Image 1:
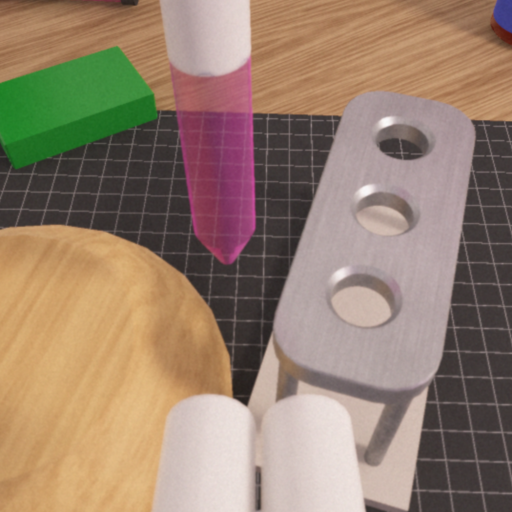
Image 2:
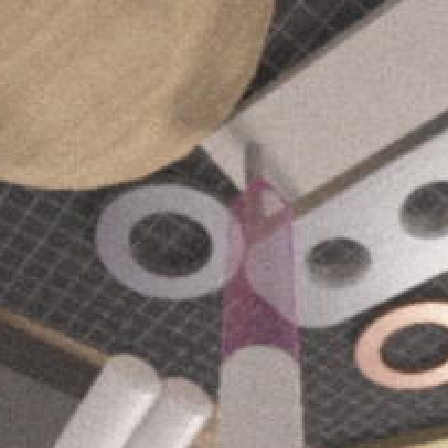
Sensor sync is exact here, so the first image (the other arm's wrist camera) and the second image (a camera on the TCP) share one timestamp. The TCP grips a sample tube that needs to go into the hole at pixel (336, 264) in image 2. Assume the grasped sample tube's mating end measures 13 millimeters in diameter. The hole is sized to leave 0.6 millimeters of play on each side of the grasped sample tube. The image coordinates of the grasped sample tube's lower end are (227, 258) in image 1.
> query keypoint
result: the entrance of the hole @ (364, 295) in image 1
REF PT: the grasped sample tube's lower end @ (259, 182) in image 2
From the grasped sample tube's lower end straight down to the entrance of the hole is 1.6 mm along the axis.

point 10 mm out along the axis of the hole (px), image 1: (371, 268)
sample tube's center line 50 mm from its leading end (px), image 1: (211, 72)
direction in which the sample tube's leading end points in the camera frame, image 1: [0.01, 0.58, 0.82]
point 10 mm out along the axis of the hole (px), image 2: (340, 292)
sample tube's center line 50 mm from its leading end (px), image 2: (260, 354)
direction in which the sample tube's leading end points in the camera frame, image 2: [0.00, -0.76, 0.65]
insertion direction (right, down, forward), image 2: [-0.02, -0.77, 0.64]
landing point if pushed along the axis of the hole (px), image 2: (259, 178)
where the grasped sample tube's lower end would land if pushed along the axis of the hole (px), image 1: (227, 262)
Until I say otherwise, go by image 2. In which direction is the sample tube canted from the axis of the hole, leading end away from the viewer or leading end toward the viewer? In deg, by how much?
away, 1.3 deg
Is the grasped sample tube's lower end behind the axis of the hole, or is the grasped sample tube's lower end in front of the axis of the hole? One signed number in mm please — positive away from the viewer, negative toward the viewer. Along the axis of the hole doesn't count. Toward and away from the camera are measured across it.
-27.3
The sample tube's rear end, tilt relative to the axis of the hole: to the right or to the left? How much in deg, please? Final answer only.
left, 1.2 deg
